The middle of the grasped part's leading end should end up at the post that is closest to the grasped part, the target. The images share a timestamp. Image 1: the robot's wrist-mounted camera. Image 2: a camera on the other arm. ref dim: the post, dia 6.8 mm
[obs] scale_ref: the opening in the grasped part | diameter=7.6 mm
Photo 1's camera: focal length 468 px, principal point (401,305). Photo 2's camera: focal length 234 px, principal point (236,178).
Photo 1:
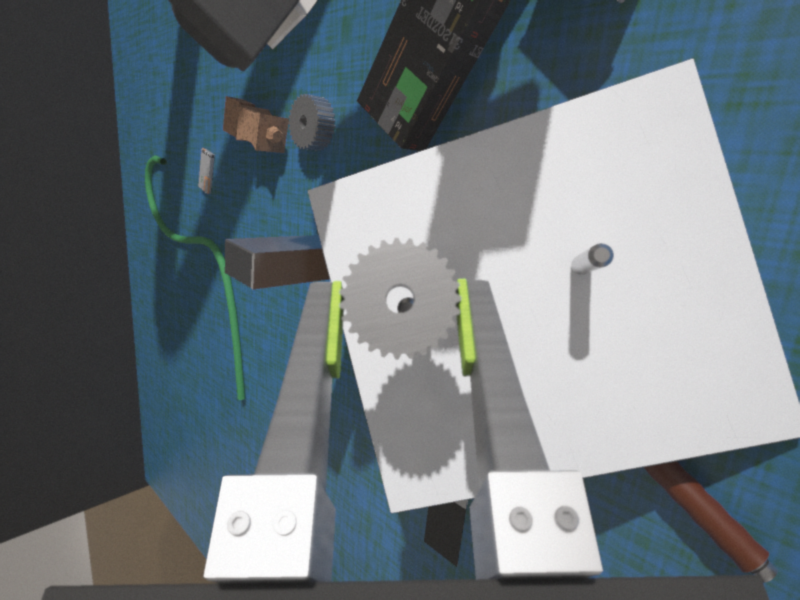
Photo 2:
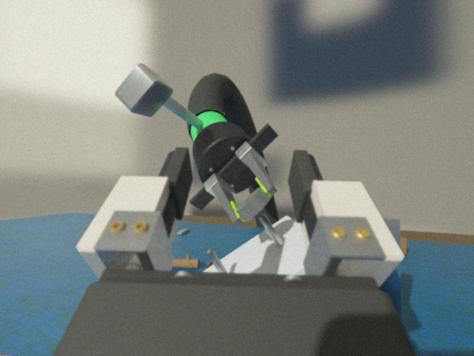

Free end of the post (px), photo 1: (407,308)
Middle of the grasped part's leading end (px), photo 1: (400,300)
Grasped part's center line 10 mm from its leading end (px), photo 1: (400,298)
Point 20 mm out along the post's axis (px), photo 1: (392,308)
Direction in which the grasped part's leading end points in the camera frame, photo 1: [0.00, 0.03, 1.00]
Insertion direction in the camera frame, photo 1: [0.20, 0.00, 0.98]
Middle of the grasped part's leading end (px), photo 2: (257,209)
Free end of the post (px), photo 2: (261,215)
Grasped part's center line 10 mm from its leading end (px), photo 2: (250,201)
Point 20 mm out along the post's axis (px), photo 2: (249,196)
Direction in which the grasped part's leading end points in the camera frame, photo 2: [0.70, 0.71, 0.02]
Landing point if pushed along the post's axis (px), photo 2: (261,215)
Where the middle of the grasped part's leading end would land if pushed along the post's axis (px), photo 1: (404,300)
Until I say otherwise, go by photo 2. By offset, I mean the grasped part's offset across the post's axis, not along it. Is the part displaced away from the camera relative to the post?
No
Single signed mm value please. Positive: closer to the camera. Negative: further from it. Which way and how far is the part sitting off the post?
2.4
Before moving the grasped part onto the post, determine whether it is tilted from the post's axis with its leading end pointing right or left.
Right
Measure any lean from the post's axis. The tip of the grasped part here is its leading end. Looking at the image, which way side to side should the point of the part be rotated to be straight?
Left
